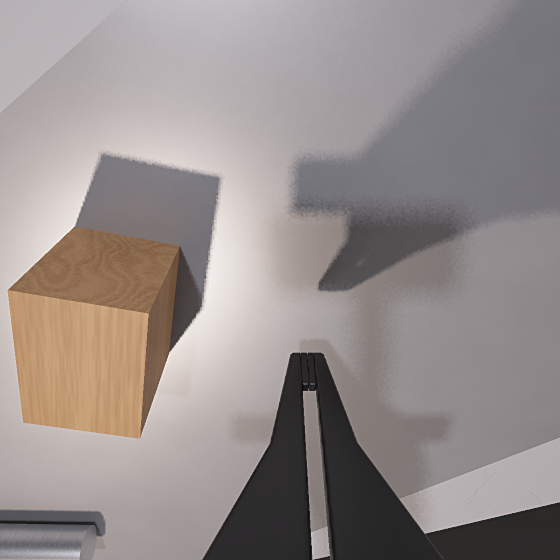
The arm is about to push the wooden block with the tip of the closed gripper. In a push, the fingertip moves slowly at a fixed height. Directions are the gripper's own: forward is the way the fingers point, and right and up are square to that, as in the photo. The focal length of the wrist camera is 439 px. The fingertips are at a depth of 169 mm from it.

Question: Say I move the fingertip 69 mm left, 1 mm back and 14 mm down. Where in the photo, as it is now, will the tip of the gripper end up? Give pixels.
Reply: (133, 382)

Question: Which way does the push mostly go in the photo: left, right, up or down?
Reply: left

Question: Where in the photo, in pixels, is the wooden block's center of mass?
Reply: (106, 329)

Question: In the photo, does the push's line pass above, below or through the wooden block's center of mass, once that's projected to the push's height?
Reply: Below it

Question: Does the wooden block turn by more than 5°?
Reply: Yes
